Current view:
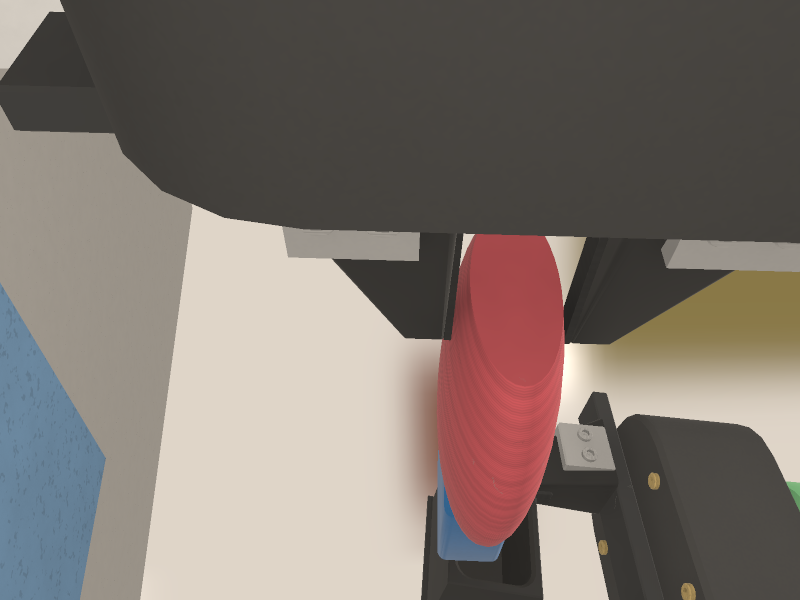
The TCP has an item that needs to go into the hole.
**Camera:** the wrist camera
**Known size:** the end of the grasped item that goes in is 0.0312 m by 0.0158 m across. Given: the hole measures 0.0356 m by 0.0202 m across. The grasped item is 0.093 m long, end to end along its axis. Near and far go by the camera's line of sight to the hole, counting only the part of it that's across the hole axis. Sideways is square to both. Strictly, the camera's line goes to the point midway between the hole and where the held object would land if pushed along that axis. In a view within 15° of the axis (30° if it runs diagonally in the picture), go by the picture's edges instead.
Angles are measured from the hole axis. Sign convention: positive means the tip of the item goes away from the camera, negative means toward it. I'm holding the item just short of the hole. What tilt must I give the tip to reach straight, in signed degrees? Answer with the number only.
-12

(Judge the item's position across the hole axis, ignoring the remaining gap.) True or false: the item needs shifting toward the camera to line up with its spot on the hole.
False

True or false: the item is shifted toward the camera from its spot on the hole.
True

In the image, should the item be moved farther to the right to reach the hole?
Yes

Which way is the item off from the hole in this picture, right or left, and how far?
Left, 9 mm

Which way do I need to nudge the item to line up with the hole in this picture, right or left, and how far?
Right, 9 mm

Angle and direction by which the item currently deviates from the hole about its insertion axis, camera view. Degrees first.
4° counterclockwise

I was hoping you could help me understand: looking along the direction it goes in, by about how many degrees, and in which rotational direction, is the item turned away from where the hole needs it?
4° counterclockwise

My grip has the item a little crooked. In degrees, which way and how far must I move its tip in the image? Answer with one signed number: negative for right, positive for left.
4°

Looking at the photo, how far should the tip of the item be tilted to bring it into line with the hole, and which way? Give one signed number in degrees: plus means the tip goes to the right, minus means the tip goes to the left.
-4°
